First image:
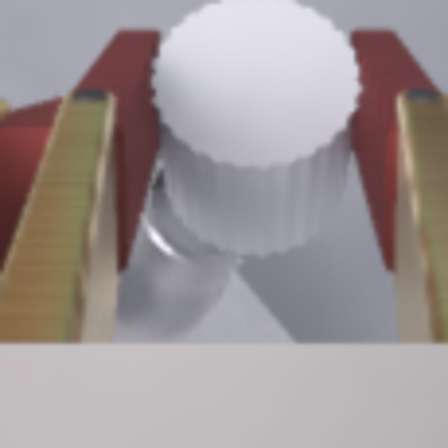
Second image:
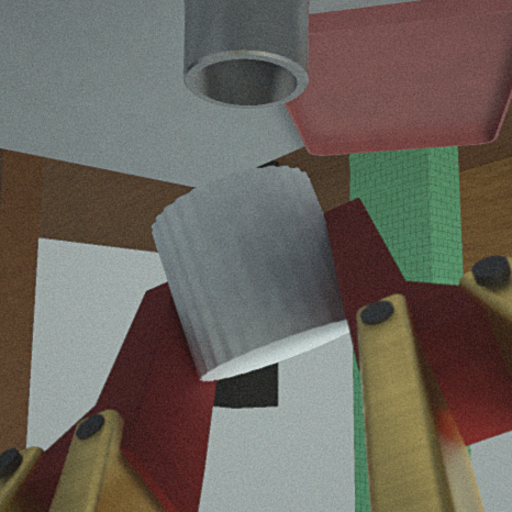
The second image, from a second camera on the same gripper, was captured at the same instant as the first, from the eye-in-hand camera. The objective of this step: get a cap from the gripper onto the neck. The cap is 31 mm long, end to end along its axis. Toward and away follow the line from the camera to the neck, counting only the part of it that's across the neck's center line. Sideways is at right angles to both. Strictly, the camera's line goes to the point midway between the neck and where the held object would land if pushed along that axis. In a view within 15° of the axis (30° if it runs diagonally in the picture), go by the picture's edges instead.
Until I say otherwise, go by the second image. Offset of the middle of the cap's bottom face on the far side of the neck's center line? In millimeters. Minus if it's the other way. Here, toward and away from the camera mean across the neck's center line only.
-8.1
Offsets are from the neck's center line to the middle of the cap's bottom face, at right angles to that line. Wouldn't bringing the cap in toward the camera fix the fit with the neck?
No
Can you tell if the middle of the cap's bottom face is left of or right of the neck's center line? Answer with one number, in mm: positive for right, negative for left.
-2.8
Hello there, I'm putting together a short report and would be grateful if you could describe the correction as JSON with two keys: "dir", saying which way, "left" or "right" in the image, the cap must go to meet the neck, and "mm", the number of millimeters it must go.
{"dir": "right", "mm": 2.8}
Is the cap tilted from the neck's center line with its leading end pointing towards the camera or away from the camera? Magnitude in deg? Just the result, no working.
away, 7°
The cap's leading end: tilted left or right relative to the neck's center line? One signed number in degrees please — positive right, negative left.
-20
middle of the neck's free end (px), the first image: [203, 202]
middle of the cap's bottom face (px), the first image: [255, 170]
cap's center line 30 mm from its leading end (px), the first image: [255, 80]
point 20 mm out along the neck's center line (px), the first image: [235, 158]
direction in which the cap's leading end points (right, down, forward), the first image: [0.00, 0.66, 0.75]
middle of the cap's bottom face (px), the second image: [231, 208]
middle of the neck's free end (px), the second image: [246, 84]
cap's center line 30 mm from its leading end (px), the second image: [281, 344]
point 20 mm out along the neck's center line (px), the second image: [245, 168]
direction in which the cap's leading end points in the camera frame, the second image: [-0.34, -0.91, 0.23]
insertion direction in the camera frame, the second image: [0.00, -0.99, 0.15]
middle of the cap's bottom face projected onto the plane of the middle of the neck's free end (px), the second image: [233, 66]
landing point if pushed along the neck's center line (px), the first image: [202, 239]
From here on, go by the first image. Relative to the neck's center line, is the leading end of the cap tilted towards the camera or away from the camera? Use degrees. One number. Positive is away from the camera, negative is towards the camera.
11
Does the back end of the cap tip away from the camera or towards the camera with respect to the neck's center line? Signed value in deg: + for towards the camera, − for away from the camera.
11
